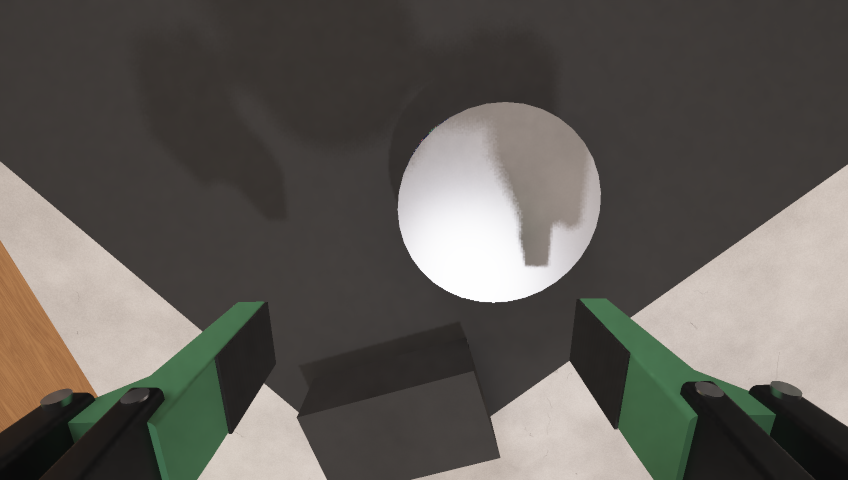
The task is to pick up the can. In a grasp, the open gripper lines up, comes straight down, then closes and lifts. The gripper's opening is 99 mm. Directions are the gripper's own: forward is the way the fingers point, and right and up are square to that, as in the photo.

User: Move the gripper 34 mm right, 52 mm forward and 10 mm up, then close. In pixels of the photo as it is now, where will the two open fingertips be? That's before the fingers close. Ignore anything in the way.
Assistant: (387, 253) and (602, 251)

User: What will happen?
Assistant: It's held firmly, and lifts cleanly.

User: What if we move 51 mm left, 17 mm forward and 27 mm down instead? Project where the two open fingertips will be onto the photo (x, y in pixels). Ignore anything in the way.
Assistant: (168, 373) and (419, 371)

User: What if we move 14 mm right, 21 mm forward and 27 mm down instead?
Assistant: (334, 365) and (578, 363)

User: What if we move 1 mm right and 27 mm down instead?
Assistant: (285, 401) and (568, 398)

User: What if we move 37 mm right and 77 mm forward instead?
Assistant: (398, 256) and (584, 254)

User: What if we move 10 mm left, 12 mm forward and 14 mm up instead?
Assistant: (253, 279) and (536, 276)

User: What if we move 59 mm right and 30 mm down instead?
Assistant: (449, 407) and (728, 404)

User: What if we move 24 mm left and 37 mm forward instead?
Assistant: (248, 288) and (481, 286)
